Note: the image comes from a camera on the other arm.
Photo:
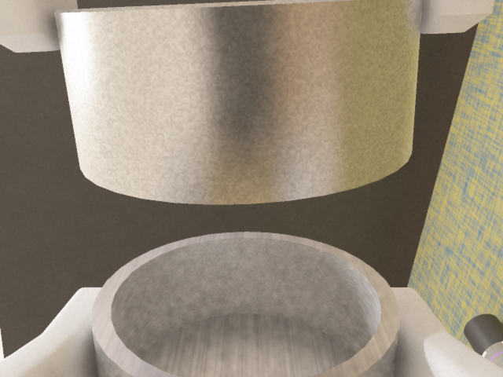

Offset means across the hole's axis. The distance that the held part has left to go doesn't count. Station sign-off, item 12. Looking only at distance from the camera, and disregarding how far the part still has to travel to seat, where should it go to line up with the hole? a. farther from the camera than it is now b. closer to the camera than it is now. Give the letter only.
a
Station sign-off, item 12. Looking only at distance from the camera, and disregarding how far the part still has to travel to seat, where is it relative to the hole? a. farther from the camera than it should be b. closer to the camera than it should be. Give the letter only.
b
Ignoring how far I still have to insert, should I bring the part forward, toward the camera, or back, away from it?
I should bring it back.
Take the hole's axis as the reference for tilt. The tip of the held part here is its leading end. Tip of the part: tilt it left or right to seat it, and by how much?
Left by 2°
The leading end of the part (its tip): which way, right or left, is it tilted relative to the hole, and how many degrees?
Right, 2°
